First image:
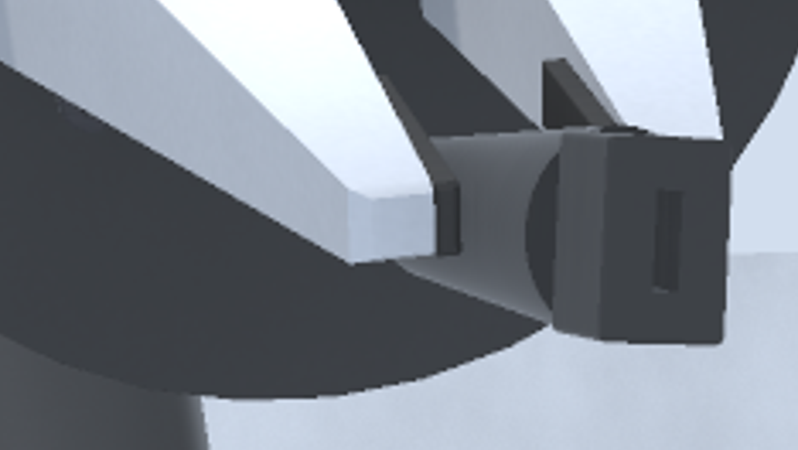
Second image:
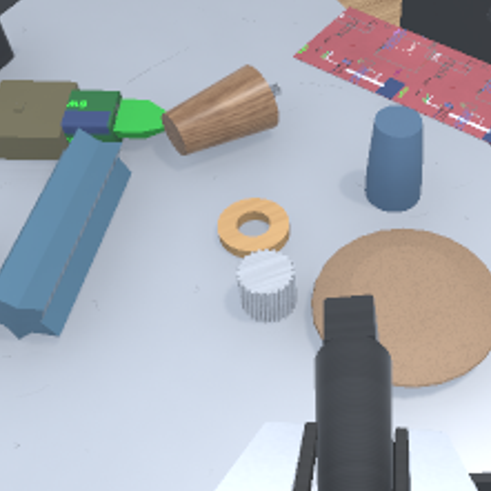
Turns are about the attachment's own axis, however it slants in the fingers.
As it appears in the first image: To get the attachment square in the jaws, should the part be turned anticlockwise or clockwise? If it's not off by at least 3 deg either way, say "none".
Anticlockwise

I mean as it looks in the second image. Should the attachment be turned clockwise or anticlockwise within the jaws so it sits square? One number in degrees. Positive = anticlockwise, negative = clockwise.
-8.5

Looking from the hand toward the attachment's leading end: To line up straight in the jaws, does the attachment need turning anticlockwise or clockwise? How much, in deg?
Clockwise, 8.5 deg

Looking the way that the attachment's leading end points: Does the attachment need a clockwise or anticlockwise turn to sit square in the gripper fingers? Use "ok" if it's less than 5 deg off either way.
Clockwise
